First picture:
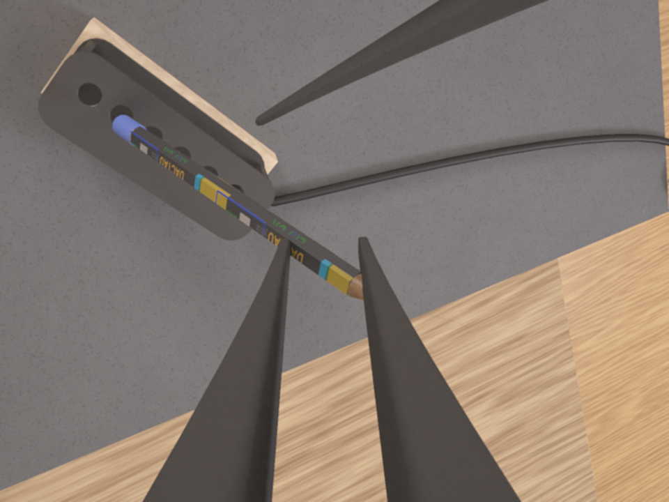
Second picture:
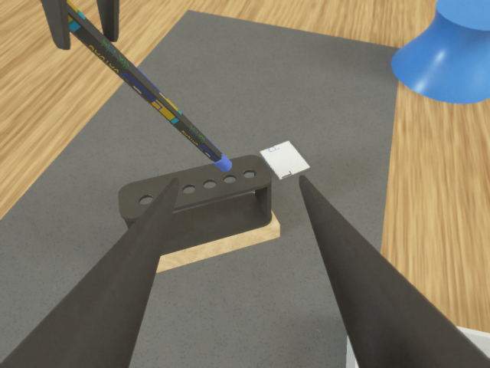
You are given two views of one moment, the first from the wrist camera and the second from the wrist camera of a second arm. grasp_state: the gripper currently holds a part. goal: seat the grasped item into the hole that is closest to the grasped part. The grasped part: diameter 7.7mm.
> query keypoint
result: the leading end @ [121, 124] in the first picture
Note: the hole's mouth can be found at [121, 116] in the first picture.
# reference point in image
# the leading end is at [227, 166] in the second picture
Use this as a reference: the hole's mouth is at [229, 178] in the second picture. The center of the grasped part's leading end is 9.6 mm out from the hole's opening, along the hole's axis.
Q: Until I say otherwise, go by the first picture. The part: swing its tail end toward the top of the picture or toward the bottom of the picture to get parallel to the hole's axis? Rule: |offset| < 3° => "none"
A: up

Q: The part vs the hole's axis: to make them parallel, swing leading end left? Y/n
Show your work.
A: Leading end at [121, 124]
50 mm back along its center line: [195, 175]
If it were straight, that would be at [107, 168]
The difference has a component of 84.9 px right
At about 3.4 px/mm, that's 84.9 / 3.4 = 25.0 mm
Its tail end leans asin(25.0 / 50) = 30° that way, so its leading end points left
Answer: no
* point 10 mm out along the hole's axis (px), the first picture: [118, 123]
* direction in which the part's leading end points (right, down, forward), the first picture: [-0.67, -0.44, 0.60]
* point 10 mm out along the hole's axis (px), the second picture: [228, 165]
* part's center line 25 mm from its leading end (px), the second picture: [206, 147]
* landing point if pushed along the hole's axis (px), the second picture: [228, 178]
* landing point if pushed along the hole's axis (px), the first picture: [123, 117]

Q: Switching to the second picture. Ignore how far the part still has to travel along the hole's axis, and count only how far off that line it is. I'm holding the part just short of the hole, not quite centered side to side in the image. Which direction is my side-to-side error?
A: Leftward.

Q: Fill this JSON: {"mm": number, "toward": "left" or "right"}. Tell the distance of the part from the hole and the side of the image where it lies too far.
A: {"mm": 0.8, "toward": "left"}
